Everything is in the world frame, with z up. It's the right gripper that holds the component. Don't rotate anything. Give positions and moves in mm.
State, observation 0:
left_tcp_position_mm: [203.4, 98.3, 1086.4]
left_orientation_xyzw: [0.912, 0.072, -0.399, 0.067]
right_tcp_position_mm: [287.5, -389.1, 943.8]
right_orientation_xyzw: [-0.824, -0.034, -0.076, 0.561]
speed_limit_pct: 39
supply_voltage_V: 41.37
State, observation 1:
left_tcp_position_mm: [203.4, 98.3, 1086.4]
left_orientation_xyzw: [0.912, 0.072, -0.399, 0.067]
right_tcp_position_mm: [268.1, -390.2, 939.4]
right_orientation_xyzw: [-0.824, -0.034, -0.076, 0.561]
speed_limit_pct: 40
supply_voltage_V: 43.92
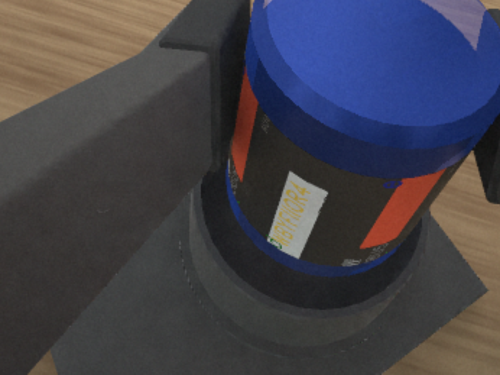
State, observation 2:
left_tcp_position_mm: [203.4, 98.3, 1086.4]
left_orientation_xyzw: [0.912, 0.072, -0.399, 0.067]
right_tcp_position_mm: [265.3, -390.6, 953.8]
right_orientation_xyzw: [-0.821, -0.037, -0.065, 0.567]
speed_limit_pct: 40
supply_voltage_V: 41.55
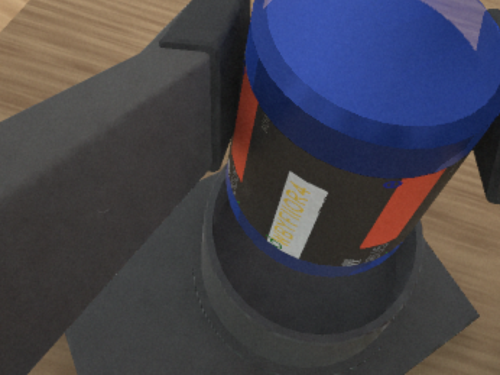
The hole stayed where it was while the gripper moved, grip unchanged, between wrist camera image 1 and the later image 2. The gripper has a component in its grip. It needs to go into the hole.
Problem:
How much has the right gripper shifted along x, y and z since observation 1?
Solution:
[-2.8, -0.4, 14.4]
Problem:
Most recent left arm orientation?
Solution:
[0.912, 0.072, -0.399, 0.067]
